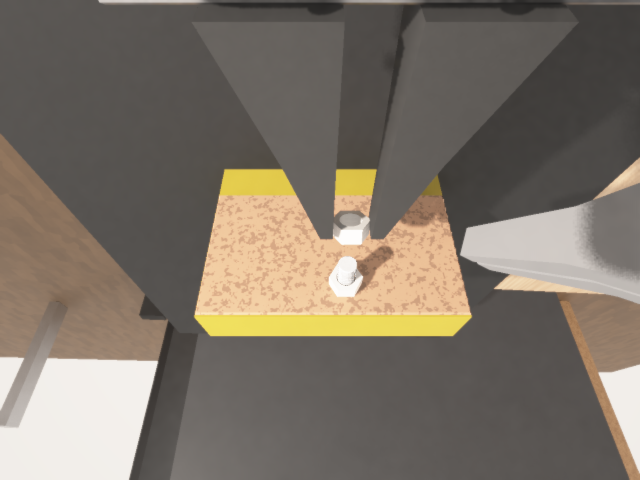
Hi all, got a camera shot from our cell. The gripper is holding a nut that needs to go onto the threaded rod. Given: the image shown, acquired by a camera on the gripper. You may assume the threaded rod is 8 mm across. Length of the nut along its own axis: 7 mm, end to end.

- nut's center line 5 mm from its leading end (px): x=350, y=223
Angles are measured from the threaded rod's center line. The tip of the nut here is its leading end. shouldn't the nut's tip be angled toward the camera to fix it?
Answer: no
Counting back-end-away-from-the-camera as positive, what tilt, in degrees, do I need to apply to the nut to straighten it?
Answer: -18.9 degrees
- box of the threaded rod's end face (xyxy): [338, 255, 357, 272]
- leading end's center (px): x=350, y=234
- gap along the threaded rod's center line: 13.3 mm
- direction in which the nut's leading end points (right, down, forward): [0.01, 0.79, 0.62]
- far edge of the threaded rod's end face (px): x=348, y=255
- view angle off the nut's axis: 53.1°
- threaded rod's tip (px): x=347, y=263
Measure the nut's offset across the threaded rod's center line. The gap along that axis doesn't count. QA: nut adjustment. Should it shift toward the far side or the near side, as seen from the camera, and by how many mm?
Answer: Near side, 5.6 mm
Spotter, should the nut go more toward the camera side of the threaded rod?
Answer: Yes
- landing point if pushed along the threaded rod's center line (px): x=347, y=252
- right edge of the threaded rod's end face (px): x=357, y=265
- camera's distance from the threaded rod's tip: 14.3 cm
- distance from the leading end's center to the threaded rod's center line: 5.6 mm
